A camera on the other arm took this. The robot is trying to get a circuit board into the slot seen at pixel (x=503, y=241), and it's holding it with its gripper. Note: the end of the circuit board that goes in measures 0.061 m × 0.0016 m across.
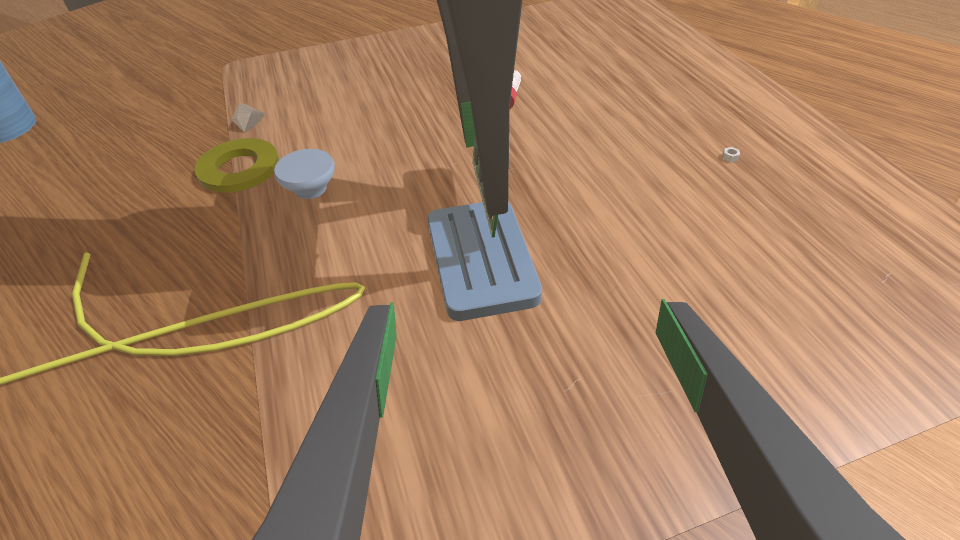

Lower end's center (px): (482, 198)
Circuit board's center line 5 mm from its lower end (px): (483, 191)
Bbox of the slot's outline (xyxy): [489, 206, 519, 281]
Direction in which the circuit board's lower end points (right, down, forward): [-0.09, 0.61, 0.78]
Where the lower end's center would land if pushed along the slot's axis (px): (483, 212)
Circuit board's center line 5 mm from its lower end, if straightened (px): (482, 191)
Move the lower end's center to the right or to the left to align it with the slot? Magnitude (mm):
Right, 11 mm
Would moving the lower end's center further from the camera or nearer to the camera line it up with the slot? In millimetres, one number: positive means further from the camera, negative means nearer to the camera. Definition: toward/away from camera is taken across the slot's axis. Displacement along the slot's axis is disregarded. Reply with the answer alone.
-25
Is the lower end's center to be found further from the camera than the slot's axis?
Yes
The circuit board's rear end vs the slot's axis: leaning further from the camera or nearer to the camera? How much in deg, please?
Nearer, 6 deg
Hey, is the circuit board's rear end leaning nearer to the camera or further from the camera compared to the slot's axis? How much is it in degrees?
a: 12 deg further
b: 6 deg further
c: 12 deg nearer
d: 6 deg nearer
d
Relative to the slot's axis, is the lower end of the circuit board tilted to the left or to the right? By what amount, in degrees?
Left, 7 deg
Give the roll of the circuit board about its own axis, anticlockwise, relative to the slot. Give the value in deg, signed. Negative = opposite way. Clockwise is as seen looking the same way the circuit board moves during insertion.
-1
